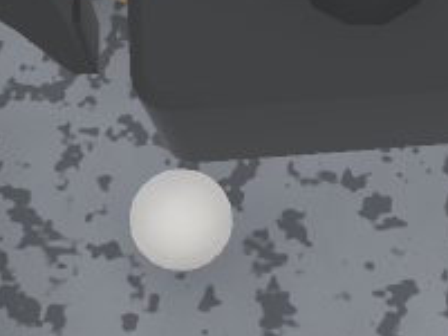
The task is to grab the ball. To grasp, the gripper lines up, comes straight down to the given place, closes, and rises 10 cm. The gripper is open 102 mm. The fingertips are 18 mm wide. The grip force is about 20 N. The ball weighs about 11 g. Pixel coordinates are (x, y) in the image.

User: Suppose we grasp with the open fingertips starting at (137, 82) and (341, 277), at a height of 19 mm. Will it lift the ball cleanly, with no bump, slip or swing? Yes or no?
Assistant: No
